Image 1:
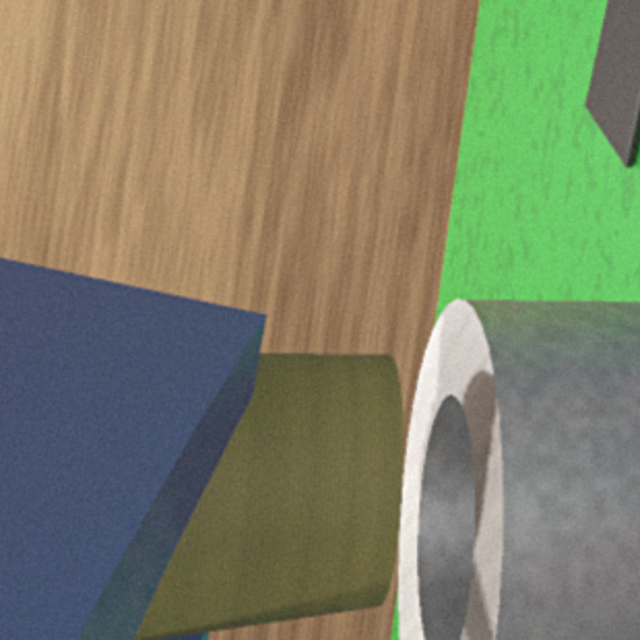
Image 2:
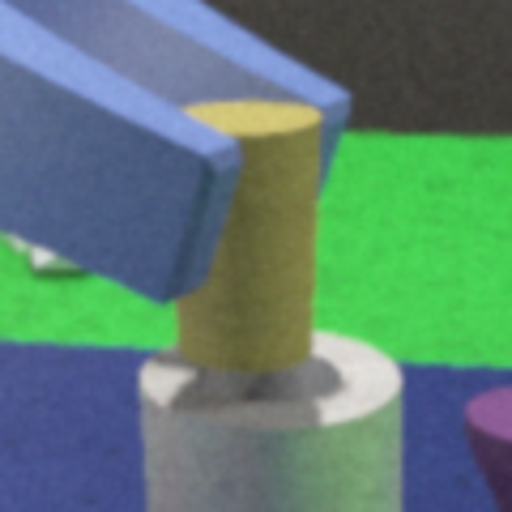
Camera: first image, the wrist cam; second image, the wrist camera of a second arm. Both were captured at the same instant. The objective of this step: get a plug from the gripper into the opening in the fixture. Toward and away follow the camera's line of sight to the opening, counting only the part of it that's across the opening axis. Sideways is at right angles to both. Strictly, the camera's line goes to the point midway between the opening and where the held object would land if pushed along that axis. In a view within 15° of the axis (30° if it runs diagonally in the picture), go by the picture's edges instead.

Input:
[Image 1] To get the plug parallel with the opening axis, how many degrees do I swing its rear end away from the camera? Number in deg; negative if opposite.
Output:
-1
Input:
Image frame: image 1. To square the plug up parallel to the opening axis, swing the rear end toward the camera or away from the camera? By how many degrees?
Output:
1° toward
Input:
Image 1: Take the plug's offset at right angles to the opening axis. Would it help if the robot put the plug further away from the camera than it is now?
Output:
Yes
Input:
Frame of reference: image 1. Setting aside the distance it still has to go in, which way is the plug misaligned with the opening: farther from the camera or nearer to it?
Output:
Nearer
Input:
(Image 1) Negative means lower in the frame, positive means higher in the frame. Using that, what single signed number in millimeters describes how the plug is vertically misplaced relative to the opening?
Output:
+2.8 mm
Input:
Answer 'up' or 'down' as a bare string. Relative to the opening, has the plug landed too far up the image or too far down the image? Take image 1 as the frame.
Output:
up
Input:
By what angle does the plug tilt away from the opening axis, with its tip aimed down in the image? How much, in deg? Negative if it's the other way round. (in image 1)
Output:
-1
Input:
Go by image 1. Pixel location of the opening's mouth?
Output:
(444, 525)
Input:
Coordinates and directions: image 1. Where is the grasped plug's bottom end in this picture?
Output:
(382, 475)
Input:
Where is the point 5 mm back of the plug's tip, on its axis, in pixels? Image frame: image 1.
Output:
(292, 481)
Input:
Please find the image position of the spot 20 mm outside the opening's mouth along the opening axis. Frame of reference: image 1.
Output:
(75, 548)
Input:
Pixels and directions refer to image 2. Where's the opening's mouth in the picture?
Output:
(267, 374)
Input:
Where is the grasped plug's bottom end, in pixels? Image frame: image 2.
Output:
(244, 348)
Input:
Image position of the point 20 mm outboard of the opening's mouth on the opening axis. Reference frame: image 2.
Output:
(262, 192)
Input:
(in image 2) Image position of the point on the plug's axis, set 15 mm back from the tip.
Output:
(242, 207)
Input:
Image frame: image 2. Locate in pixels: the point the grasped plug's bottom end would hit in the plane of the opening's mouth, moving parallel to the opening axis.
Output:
(245, 387)
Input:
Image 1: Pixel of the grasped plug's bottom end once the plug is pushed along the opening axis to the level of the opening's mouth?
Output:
(456, 472)
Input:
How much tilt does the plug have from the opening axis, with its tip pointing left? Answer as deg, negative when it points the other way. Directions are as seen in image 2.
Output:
1
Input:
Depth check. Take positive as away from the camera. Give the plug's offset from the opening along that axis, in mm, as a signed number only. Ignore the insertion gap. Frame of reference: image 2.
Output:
-3.2
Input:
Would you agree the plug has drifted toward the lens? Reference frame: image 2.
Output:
Yes
